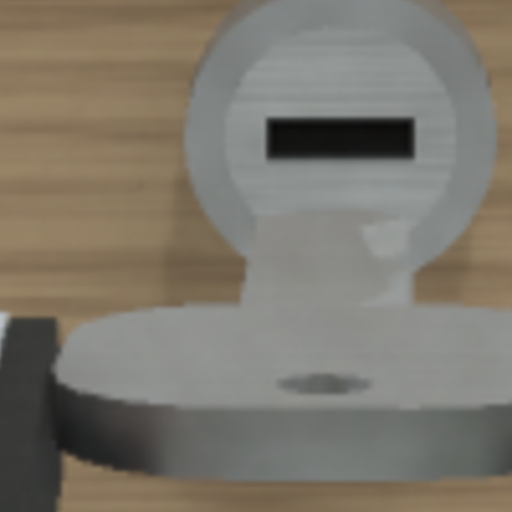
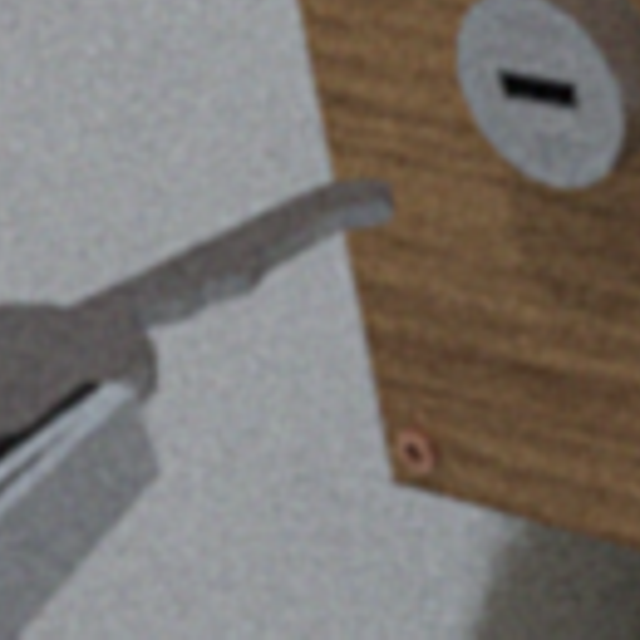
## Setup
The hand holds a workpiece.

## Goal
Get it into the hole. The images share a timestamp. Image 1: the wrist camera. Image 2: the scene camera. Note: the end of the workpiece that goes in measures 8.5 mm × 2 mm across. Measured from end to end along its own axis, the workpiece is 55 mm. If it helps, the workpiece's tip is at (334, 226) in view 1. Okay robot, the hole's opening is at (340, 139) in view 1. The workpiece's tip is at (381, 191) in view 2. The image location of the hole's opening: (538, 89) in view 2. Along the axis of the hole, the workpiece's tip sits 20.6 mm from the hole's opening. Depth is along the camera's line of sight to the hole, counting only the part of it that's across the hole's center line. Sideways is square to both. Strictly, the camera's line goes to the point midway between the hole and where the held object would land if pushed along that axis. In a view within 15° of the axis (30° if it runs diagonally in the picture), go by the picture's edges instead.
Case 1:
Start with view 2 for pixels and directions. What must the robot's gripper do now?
Swing the workpiece's tail end 5° toward the bottom of the picture and 3° away from the viewer, pivoting on its tip. Then guide it straight in.
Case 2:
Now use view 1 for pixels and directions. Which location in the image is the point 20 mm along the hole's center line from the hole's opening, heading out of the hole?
(340, 223)
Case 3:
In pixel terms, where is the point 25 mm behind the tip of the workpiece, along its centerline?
(330, 306)
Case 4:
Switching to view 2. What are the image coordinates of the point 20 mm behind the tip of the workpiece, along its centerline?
(211, 275)
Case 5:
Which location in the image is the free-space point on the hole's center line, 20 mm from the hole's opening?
(388, 188)
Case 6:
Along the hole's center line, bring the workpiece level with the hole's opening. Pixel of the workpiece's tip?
(536, 89)
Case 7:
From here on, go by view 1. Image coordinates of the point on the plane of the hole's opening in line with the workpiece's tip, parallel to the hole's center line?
(336, 139)
